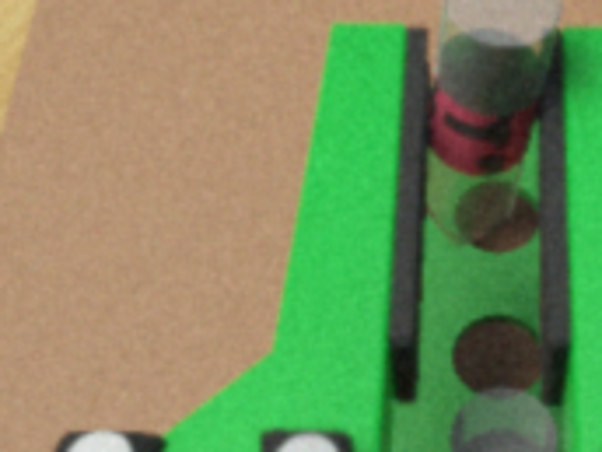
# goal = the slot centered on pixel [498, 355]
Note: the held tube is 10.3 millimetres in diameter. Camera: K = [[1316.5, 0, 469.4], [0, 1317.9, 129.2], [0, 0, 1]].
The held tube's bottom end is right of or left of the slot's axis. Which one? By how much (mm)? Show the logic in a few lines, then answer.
Tip at (459, 237), slot at (498, 355)
Gap along the axis ≈ 17.4 mm
Pushed straight in, it lands at (460, 313)
Its miss has a component of 38.6 px left
Scale that way ≈ 8.34 px/mm
Offset = 38.6 / 8.34 = 4.6 mm
Final answer: Left, 4.6 mm
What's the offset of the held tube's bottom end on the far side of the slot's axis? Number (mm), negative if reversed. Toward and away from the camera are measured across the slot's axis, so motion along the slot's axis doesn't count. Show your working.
Tip at (459, 237), slot at (498, 355)
Gap along the axis ≈ 17.4 mm
Pushed straight in, it lands at (460, 313)
Its miss has a component of 41.2 px away from the camera
Scale that way ≈ 7.47 px/mm
Offset = 41.2 / 7.47 = 5.5 mm
Final answer: 5.5
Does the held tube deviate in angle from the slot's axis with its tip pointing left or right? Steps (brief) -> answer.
Tip at (459, 237)
30 mm back along its center line: (490, 68)
If it were straight, that would be at (457, 64)
The difference has a component of 33.3 px right
At about 10.83 px/mm, that's 33.3 / 10.83 = 3.1 mm
Its top leans asin(3.1 / 30) = 6° that way, so its tip points left
Final answer: Left
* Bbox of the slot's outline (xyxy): [451, 314, 544, 398]
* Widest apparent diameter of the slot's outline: 94 px
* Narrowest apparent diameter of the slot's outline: 84 px
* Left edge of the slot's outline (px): (451, 355)
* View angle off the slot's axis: 27°
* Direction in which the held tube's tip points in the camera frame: [-0.10, 0.59, 0.80]
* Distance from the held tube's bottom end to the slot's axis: 7.2 mm
